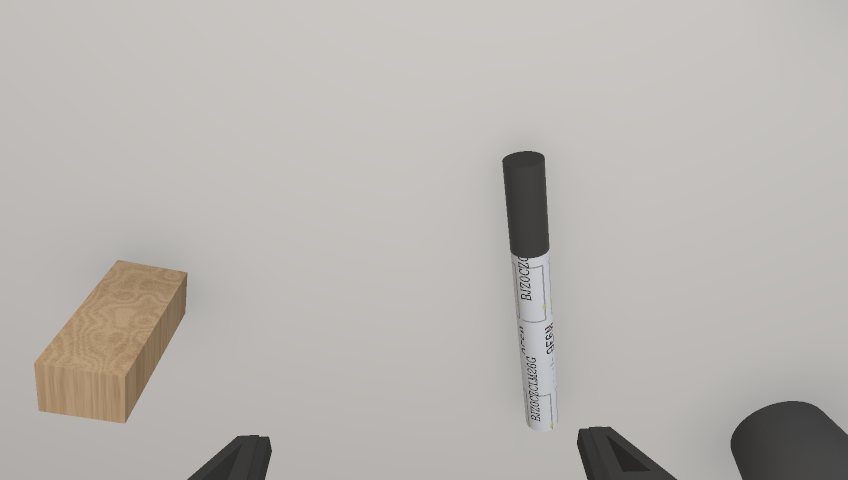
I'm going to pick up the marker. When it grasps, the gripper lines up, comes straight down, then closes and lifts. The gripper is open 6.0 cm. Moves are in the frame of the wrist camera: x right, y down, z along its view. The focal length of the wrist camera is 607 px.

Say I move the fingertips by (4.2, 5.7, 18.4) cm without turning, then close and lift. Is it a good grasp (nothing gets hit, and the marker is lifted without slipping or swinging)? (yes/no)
no
